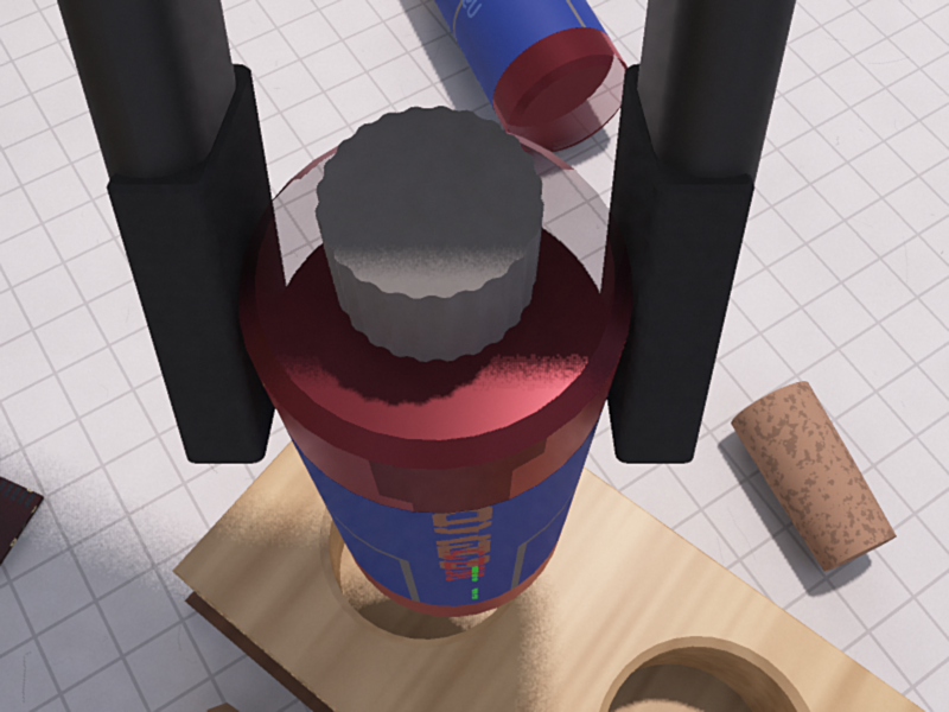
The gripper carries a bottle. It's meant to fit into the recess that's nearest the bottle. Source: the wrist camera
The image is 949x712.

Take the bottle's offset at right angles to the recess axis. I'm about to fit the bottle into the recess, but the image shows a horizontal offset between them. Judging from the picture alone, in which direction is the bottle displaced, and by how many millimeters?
Right, 5 mm.

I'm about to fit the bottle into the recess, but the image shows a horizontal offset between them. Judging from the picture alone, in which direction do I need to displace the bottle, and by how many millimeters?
Left, 5 mm.

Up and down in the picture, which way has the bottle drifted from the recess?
Down

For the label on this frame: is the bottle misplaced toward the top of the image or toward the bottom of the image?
Bottom

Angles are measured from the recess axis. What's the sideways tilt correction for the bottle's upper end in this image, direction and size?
Right, 2°
